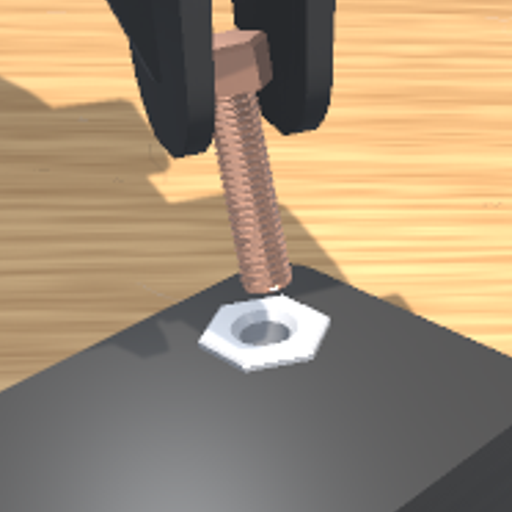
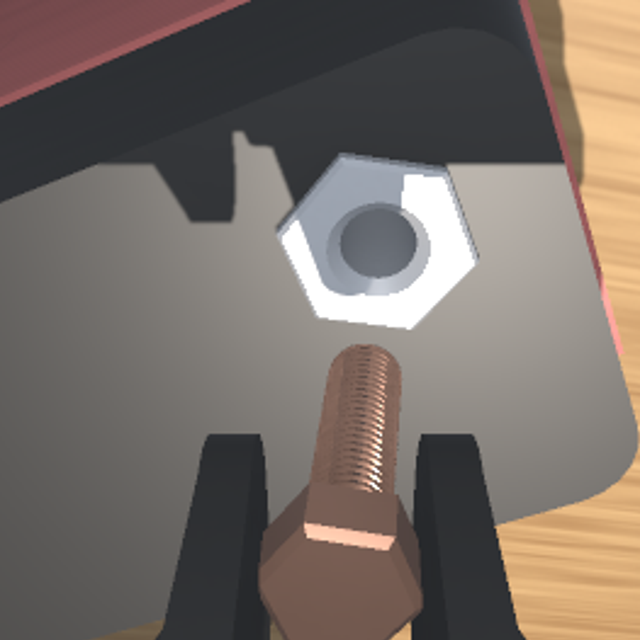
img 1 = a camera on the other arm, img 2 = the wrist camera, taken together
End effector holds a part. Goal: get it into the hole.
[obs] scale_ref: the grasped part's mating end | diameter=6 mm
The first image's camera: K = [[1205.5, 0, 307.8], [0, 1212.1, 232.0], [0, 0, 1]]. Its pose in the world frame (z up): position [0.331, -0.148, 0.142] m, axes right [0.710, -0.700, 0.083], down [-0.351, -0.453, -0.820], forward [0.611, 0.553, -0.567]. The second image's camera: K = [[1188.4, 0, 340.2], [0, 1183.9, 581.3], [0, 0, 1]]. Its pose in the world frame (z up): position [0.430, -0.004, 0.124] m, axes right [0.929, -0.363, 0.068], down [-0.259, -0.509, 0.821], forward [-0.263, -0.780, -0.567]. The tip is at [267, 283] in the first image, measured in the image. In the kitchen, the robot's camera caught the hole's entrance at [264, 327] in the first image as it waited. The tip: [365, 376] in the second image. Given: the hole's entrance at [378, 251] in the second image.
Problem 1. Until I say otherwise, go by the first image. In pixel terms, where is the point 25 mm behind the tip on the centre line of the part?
[225, 74]
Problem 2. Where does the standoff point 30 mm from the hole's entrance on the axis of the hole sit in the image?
[247, 97]
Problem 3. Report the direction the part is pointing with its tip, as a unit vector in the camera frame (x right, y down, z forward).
[0.17, 0.92, 0.35]
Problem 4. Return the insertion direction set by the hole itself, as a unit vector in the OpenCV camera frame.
[0.05, 0.89, 0.45]
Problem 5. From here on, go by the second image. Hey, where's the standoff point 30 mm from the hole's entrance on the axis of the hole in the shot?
[389, 494]
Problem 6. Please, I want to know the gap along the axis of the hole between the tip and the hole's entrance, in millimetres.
9 mm
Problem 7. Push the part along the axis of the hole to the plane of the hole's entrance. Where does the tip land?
[363, 311]
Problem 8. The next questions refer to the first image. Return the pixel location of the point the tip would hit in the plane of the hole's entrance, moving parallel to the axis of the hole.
[272, 351]
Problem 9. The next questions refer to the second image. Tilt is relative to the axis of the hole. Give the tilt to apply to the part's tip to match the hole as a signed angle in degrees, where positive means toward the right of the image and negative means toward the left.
-4°
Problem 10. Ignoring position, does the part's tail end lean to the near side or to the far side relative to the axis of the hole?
Near side
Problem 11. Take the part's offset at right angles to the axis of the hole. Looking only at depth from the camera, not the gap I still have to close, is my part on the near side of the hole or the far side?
It's on the far side.
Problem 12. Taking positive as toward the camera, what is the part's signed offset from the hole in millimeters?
-6 mm
